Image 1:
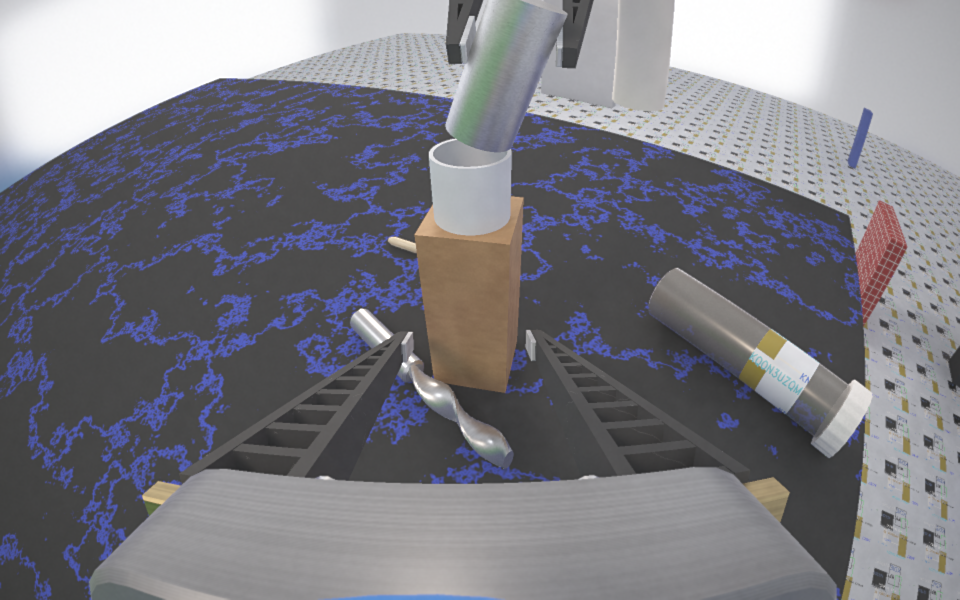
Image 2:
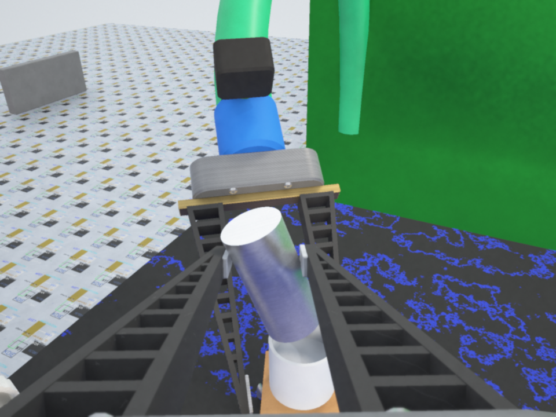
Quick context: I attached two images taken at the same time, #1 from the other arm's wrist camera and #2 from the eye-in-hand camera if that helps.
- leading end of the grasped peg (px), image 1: (479, 134)
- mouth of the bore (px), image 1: (470, 151)
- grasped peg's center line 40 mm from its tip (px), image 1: (522, 20)
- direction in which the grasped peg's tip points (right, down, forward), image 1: [-0.31, 0.66, 0.68]
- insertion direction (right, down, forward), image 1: [0.02, 0.75, 0.66]
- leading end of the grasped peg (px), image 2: (293, 320)
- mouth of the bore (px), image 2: (303, 339)
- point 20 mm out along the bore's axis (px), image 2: (304, 300)
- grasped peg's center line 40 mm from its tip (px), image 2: (257, 241)
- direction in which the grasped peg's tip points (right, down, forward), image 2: [0.34, 0.82, 0.46]
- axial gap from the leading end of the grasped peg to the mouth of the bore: 7.5 mm
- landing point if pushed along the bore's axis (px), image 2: (293, 334)
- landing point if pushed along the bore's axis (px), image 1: (479, 154)
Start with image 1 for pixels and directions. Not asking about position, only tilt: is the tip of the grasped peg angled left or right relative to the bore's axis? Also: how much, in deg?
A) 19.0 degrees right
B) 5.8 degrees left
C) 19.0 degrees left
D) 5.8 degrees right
C
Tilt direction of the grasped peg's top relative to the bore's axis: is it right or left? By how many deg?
right, 19.0 degrees
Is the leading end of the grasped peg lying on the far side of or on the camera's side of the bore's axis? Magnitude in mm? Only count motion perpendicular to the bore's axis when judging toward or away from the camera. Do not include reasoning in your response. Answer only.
camera's side, 3.2 mm
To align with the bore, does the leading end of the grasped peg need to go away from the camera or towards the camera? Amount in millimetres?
away, 3.2 mm
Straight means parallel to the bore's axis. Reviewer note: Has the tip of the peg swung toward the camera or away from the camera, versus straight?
The tip has swung 4.8° away from the camera.
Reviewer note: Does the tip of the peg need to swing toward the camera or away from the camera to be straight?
The tip needs to swing 4.8° toward the camera.
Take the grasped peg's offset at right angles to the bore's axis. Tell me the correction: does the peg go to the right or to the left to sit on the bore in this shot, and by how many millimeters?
To the left, 3.2 millimeters
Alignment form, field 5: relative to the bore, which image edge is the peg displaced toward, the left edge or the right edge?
Right edge
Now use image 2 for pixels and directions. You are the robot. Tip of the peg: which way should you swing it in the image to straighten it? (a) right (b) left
b
